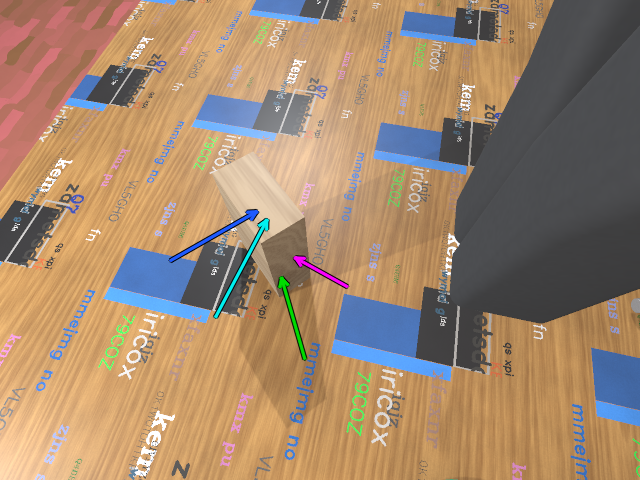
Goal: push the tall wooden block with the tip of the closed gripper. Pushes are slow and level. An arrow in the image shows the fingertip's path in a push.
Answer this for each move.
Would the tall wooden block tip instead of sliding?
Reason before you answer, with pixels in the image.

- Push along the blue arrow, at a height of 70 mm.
Center of mass: (267, 232)
Path: (170, 260) to (256, 211)
The push is 70 mm up, and the edge of the base is 13 mm past the center of mass.
Tipping takes table friction over about 0.2, and most tables have more.
Answer: Yes
